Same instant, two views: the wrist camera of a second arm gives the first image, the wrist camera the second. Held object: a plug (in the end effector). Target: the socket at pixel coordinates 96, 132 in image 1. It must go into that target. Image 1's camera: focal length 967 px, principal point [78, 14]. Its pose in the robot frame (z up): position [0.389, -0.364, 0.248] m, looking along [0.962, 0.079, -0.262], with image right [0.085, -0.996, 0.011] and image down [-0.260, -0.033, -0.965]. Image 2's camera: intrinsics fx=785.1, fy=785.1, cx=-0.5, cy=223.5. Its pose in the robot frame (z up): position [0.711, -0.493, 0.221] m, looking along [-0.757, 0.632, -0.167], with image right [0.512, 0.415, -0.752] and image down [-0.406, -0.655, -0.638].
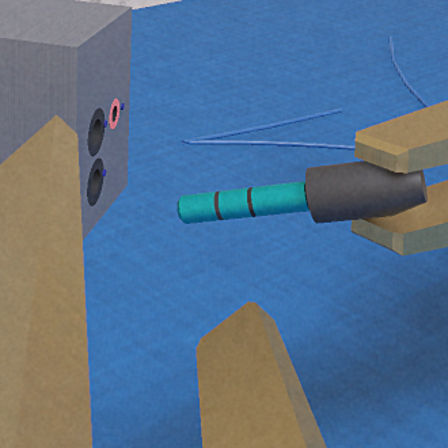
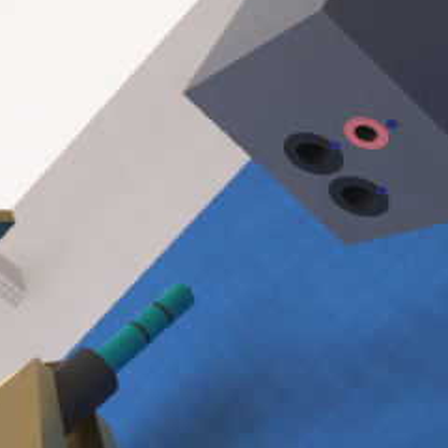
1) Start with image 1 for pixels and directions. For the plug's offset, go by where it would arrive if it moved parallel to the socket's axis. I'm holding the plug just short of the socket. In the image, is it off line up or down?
down
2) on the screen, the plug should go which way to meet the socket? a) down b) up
b
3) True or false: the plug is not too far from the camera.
True
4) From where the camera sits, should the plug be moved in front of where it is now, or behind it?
behind
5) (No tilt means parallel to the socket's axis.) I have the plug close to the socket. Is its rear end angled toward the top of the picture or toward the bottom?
Top
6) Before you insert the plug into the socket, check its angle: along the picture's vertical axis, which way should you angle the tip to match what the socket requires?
Up
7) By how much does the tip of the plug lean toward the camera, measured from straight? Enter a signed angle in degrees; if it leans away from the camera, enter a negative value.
-6.9°
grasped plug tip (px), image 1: [180, 210]
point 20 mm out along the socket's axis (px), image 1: [170, 143]
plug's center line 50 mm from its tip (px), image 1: [409, 184]
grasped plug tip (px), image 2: [186, 291]
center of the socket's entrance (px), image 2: [313, 154]
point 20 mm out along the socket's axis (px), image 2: [275, 223]
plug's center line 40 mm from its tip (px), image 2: [64, 398]
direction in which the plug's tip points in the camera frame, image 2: [0.74, -0.52, 0.43]
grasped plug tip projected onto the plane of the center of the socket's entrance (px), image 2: [242, 195]
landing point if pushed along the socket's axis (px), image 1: [56, 187]
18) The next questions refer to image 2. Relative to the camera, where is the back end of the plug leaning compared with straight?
Toward the camera
